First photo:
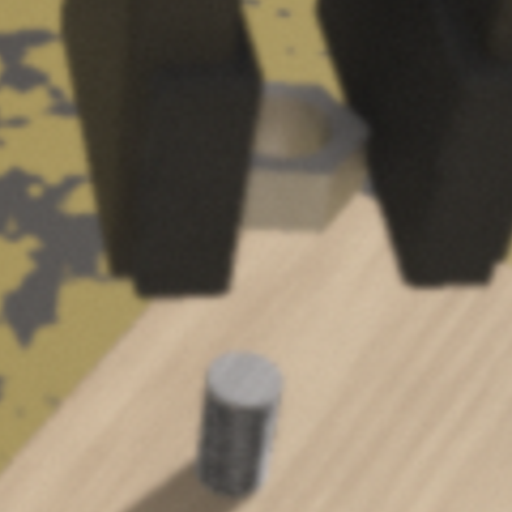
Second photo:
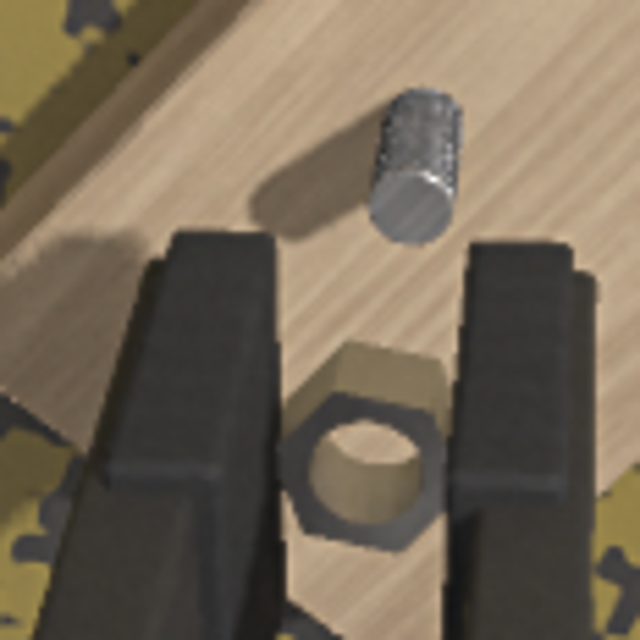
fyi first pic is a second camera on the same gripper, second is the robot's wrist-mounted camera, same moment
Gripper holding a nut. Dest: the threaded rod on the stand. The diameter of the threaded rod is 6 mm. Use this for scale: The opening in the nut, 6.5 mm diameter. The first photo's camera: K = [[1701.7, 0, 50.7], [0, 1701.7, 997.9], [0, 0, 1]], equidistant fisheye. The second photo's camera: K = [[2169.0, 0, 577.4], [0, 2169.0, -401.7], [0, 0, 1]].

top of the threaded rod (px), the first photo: (244, 377)
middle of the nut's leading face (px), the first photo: (275, 186)
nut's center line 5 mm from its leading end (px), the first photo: (281, 126)
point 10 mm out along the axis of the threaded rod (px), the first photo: (259, 282)
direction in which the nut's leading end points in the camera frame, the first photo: [0.02, 0.39, 0.92]
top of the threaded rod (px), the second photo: (410, 209)
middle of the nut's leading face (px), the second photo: (378, 416)
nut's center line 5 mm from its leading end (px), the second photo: (367, 472)
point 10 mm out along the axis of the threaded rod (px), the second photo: (396, 300)
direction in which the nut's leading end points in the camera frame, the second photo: [0.04, -0.26, 0.96]
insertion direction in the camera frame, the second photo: [0.01, -0.30, 0.95]
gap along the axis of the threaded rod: 1.99 cm
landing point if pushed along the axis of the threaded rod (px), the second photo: (408, 220)
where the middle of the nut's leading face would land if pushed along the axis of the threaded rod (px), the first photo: (245, 386)
